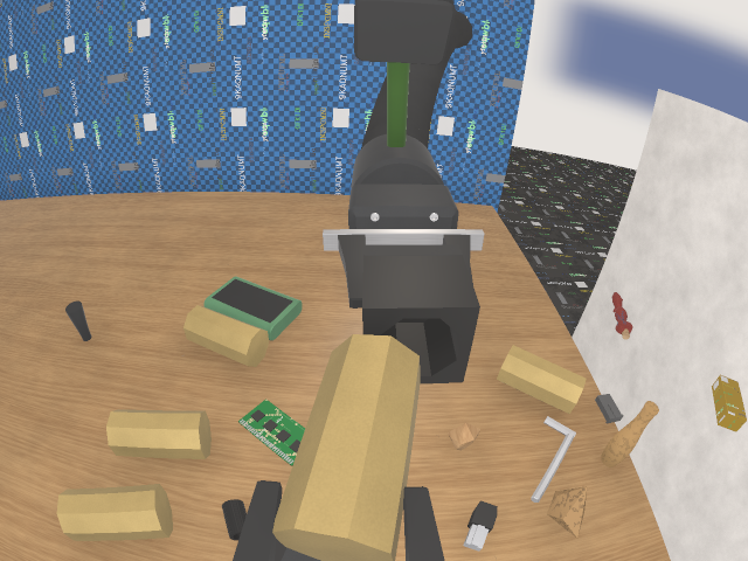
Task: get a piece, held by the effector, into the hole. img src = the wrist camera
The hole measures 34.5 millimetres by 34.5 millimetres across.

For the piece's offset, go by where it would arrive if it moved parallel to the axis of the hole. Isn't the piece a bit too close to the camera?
Yes
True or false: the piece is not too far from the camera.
True
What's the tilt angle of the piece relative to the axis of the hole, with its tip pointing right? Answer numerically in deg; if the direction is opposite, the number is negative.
10
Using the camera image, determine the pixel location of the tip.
(376, 366)
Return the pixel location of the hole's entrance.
(418, 349)
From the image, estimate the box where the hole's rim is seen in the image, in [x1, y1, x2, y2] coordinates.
[376, 318, 460, 376]
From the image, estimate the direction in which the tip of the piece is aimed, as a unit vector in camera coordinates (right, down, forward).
[0.17, -0.58, 0.80]
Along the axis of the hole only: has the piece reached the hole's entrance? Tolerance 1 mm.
No
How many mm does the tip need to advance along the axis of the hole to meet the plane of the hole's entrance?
11 mm
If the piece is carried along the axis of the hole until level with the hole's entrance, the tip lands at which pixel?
(376, 345)
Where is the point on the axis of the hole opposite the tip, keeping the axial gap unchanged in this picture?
(420, 370)
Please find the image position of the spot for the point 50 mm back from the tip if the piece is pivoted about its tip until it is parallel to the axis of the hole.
(378, 485)
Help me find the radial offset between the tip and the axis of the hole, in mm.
18 mm
